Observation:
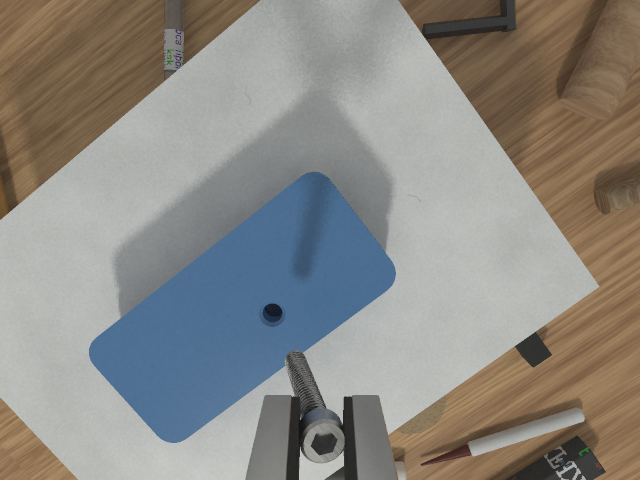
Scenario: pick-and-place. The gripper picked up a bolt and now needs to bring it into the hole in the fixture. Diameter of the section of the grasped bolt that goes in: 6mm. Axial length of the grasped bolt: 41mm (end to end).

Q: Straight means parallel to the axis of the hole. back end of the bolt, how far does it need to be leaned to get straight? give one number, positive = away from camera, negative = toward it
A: +3°

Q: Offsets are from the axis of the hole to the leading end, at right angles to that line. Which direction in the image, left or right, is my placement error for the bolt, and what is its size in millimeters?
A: Right, 9.5 mm

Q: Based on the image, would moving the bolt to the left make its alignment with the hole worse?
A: No

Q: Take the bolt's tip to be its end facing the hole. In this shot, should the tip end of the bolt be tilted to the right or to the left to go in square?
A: It should be tilted to the right.

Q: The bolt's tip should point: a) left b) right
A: b

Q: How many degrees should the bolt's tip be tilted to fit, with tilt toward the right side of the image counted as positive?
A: 11°

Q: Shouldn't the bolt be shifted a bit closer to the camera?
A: Yes
